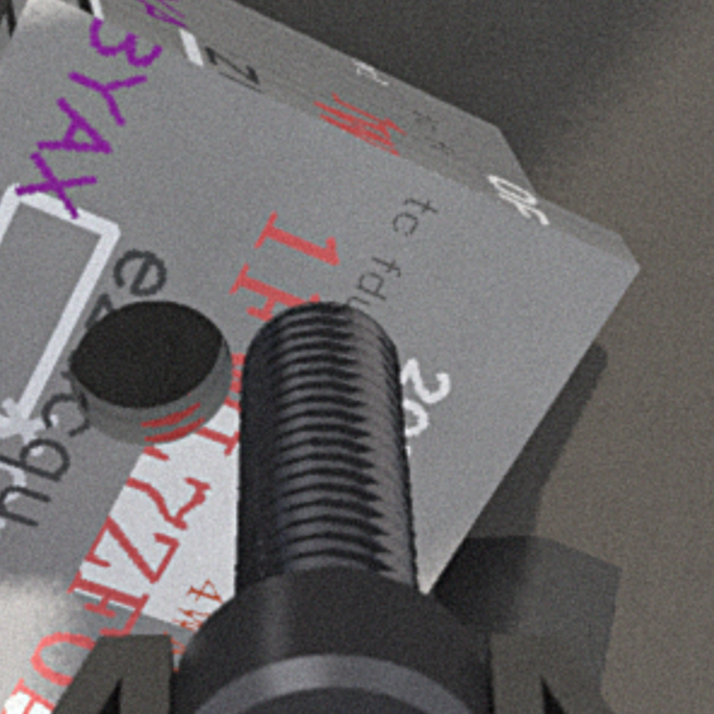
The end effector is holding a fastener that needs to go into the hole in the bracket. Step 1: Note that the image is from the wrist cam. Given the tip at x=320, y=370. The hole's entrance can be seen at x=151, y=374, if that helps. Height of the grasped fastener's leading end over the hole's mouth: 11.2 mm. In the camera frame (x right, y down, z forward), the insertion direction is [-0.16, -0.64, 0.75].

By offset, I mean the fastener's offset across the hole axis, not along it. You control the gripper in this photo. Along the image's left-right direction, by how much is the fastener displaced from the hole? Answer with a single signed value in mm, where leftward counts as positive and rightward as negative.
-10.5 mm

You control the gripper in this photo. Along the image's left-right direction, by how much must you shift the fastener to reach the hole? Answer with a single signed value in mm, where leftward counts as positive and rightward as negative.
+10.5 mm

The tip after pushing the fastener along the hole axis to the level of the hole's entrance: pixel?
x=291, y=286

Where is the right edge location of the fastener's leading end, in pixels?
x=396, y=353

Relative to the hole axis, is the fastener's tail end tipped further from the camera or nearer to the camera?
nearer

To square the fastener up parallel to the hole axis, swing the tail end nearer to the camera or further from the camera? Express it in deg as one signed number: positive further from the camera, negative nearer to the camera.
4

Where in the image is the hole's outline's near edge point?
x=129, y=303

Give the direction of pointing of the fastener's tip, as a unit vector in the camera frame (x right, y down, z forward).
[0.00, -0.63, 0.78]

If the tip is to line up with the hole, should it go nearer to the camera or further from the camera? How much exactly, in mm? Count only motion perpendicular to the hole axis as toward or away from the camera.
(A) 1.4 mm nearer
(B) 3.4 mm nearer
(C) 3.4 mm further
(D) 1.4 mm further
C

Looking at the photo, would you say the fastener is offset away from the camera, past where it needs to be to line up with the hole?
No

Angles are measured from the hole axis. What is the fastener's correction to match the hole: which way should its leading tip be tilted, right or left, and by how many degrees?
Left, 9 degrees

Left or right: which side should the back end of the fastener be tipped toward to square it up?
Right

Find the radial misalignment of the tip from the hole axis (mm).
11.0 mm
